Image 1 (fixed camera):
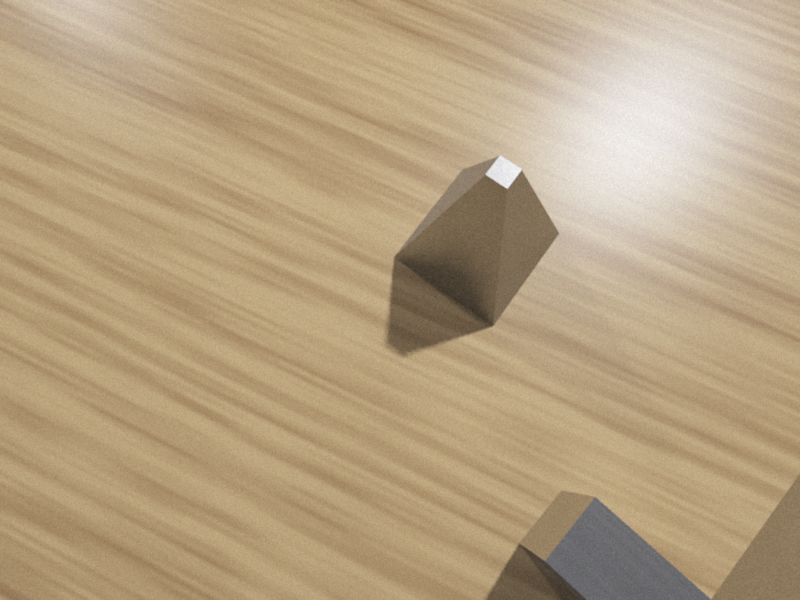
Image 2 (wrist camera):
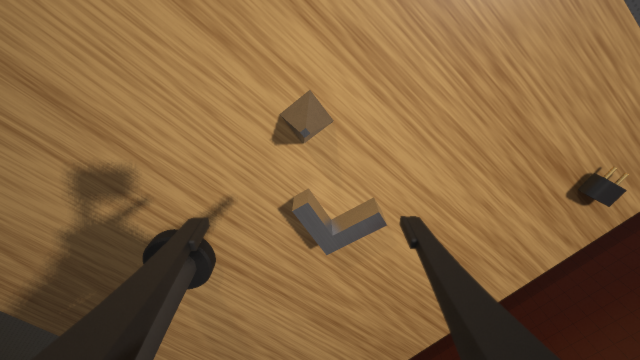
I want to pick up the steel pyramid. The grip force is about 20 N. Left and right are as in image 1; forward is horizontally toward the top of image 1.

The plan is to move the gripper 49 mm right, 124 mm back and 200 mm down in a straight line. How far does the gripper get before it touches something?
About 218 mm
